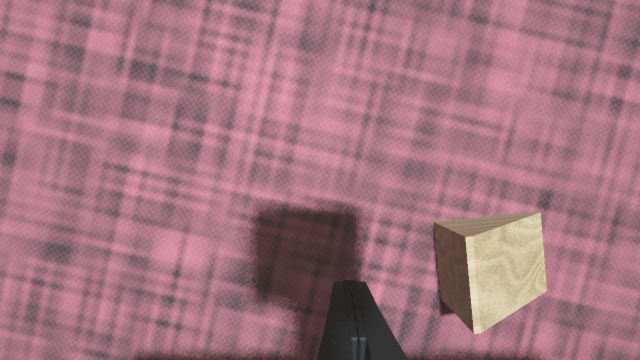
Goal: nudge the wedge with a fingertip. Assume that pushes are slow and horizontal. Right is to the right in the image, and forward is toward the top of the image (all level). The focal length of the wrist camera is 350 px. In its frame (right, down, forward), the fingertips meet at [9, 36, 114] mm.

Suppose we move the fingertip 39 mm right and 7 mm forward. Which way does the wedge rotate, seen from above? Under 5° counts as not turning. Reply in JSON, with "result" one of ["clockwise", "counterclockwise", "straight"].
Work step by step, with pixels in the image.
The push goes from [348, 290] to [468, 269].
In the image, it goes mostly right.
The center of mass is at [487, 263].
The push's line passes through the center of mass.
Pushing right, through the center of mass, slides it with almost no turn.
Answer: {"result": "straight"}

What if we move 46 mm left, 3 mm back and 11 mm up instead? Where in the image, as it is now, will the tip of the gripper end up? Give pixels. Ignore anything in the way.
[197, 315]
